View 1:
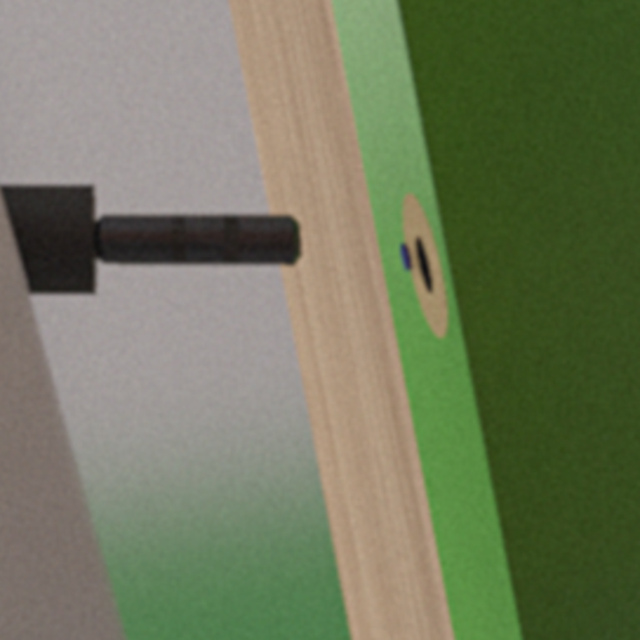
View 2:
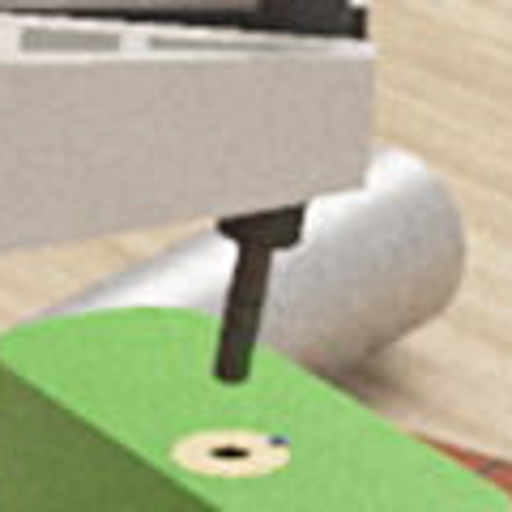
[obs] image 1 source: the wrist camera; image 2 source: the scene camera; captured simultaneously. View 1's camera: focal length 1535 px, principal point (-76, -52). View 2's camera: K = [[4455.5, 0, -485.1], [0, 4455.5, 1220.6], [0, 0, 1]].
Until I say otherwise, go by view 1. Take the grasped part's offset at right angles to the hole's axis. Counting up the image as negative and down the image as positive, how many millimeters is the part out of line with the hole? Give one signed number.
-2.9 mm

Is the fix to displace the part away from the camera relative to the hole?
Yes

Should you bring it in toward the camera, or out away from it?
Out away from it

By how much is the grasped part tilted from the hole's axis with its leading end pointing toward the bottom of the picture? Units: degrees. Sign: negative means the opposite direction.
9.3
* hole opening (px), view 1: (424, 264)
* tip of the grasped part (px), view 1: (300, 240)
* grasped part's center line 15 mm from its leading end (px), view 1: (80, 239)
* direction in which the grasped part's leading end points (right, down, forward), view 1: [0.99, -0.02, -0.15]
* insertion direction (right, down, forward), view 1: [0.98, -0.17, -0.07]
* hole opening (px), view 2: (230, 453)
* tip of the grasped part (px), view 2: (229, 380)
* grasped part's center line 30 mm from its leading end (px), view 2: (294, 54)
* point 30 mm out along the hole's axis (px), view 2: (245, 121)
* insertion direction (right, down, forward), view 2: [0.04, 0.85, 0.53]
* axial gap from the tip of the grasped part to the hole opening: 0.84 cm
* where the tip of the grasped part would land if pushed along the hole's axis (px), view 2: (225, 471)
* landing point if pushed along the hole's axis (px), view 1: (423, 220)

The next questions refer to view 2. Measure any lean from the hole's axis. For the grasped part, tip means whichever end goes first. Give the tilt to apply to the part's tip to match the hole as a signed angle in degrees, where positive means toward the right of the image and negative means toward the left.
+7.9°
